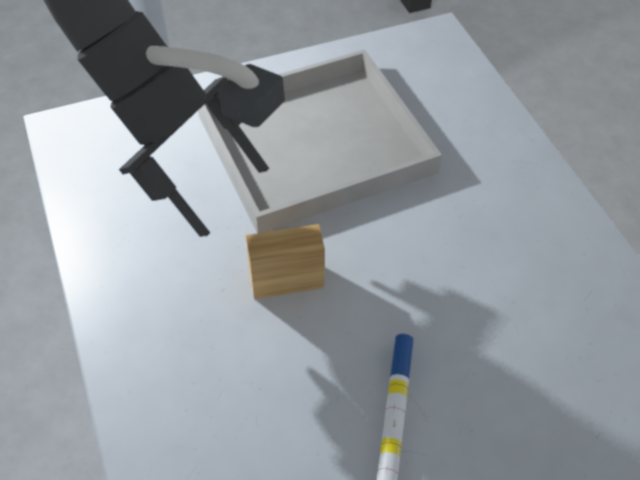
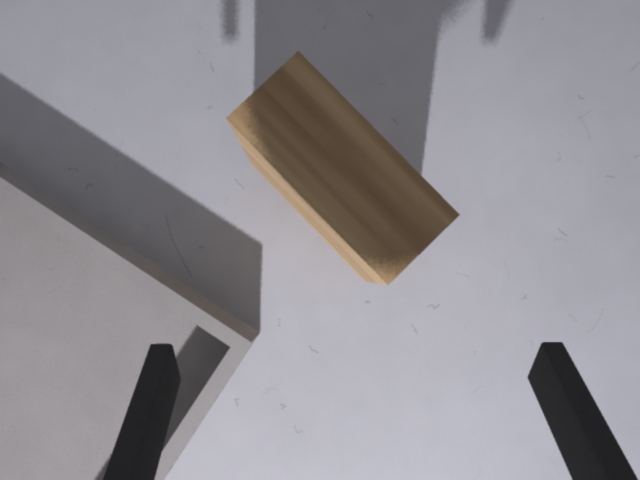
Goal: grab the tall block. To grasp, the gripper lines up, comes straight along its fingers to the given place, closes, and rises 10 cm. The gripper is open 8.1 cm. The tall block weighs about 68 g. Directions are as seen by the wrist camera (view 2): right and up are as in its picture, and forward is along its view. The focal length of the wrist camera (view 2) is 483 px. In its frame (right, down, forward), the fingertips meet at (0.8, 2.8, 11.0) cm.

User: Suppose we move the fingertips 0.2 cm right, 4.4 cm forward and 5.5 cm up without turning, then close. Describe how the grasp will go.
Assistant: It's held firmly, and lifts cleanly.
